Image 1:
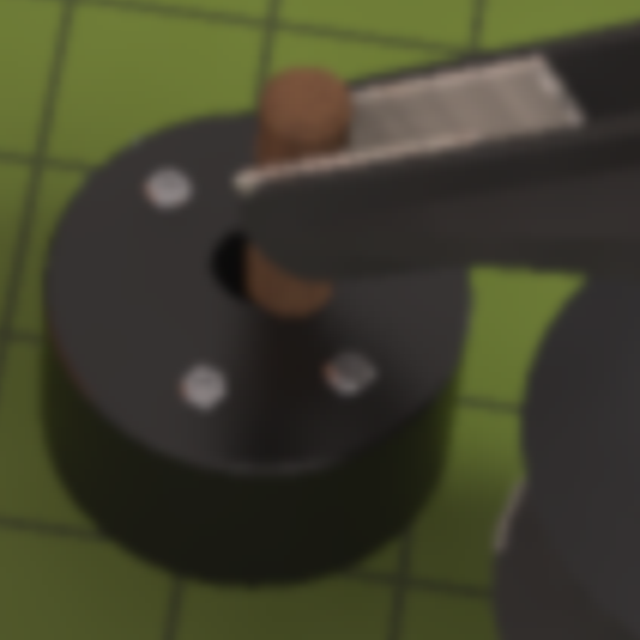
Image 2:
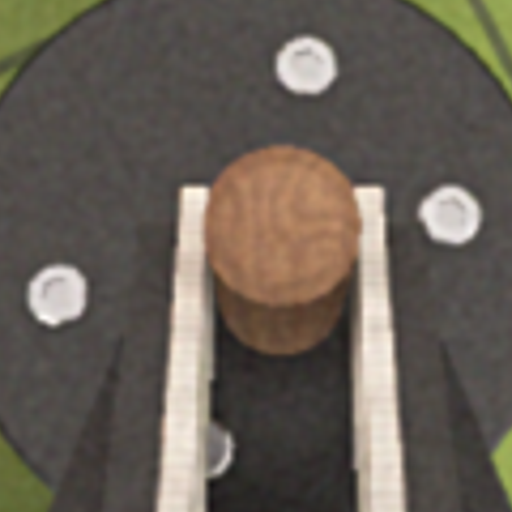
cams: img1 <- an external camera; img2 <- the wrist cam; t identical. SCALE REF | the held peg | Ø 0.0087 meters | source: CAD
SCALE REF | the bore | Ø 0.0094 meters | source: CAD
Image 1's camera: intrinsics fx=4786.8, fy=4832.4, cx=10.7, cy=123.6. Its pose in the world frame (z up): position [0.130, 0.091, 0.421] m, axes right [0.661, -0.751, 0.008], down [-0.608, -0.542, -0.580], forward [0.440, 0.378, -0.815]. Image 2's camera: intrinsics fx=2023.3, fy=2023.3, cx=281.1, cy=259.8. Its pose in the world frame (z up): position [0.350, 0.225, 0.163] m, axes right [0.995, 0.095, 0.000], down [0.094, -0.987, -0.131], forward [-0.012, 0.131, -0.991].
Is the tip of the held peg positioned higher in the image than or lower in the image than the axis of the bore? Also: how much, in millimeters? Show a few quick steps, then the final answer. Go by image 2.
Tip at (281, 293), bore at (280, 235)
Gap along the axis ≈ 0.2 mm
Pushed straight in, it lands at (281, 293)
Its miss has a component of 57.9 px down in the image
Scale that way ≈ 14.25 px/mm
Offset = 57.9 / 14.25 = 4.1 mm
Answer: Lower, 4.1 mm
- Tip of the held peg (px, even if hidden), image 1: (290, 283)
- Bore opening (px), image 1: (256, 264)
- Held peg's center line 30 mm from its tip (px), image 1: (306, 105)
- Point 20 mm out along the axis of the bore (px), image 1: (266, 148)
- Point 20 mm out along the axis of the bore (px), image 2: (280, 187)
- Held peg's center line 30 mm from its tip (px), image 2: (282, 226)
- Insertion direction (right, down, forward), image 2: [0.00, 0.13, 0.99]
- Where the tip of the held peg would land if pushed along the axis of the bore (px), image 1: (290, 284)
